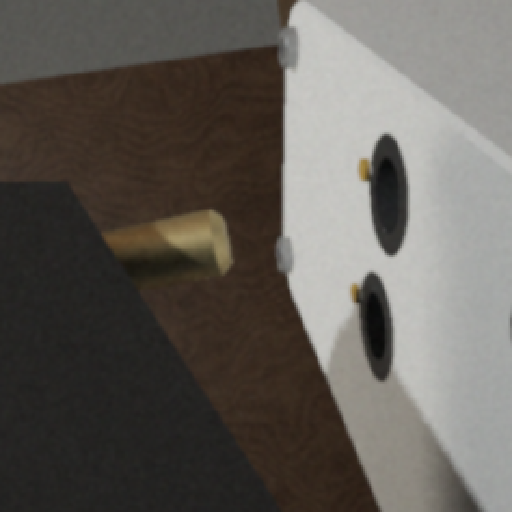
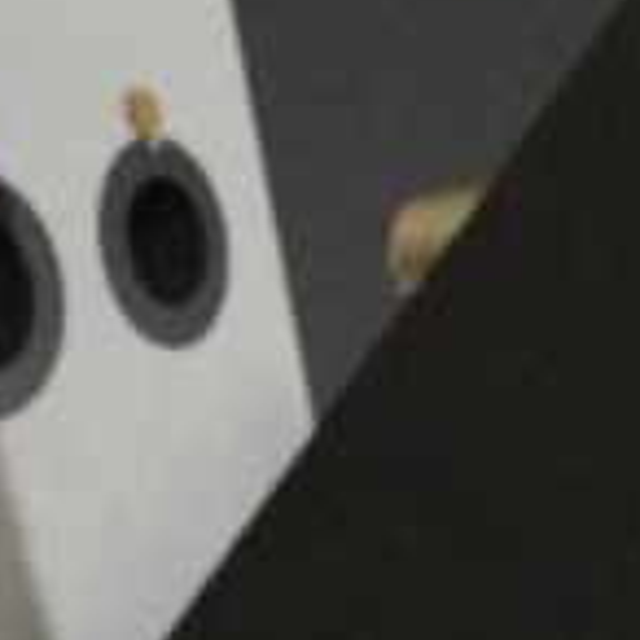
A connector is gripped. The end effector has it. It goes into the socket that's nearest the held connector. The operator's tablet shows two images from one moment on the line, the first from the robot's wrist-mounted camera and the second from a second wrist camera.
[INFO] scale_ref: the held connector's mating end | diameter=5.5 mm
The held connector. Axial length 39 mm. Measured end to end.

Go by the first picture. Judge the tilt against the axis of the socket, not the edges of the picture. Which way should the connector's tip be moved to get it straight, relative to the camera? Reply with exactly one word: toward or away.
away

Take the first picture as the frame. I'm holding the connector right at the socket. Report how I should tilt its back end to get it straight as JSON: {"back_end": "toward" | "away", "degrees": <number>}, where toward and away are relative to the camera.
{"back_end": "toward", "degrees": 10}

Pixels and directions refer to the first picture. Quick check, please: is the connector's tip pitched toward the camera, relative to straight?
Yes

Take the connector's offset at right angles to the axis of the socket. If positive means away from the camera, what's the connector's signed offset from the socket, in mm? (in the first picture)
-1 mm

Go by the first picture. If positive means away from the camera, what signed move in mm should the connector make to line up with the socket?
+1 mm

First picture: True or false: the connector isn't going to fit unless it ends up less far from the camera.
False

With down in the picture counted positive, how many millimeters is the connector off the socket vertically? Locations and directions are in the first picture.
2 mm

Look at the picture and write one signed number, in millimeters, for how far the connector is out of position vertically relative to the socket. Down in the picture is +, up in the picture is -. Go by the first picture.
+2 mm

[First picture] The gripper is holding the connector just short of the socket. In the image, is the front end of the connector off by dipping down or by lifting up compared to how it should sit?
up

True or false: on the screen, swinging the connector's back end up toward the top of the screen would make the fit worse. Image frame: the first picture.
False

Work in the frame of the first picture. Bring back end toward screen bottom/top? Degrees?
Toward screen top, 6°
